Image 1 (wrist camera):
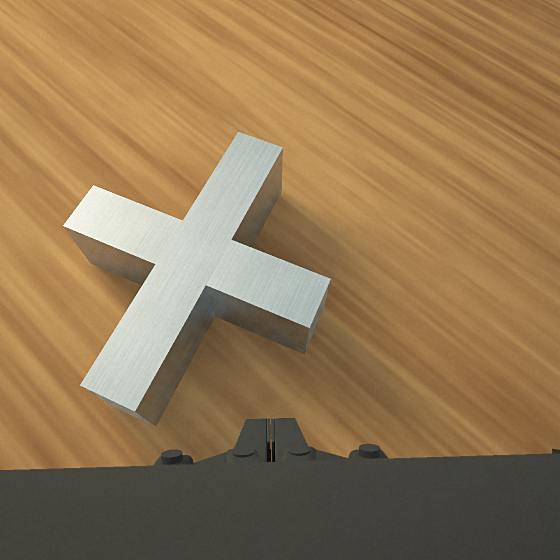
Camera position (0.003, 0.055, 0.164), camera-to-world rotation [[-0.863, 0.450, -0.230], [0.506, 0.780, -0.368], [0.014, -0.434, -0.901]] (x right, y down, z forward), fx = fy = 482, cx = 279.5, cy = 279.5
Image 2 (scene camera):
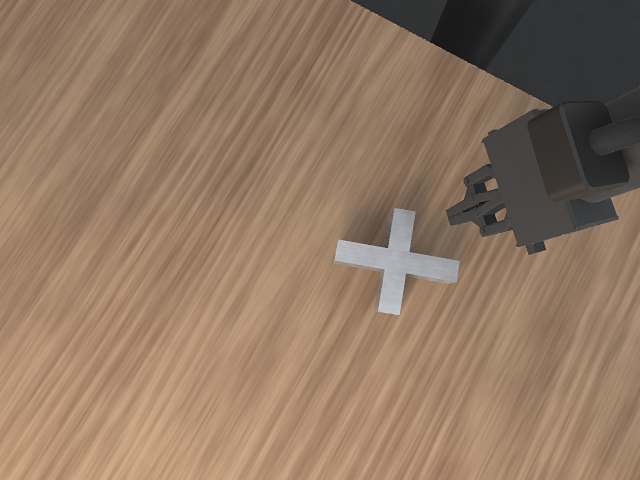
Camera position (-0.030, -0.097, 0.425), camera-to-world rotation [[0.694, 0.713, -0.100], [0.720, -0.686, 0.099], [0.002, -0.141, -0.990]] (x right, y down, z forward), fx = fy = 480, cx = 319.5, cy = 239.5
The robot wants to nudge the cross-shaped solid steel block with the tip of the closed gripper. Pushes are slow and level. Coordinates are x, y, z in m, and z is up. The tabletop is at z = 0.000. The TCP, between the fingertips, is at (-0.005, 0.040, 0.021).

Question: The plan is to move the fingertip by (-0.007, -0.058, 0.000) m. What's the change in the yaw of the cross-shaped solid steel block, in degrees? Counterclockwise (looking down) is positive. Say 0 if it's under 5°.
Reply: 0
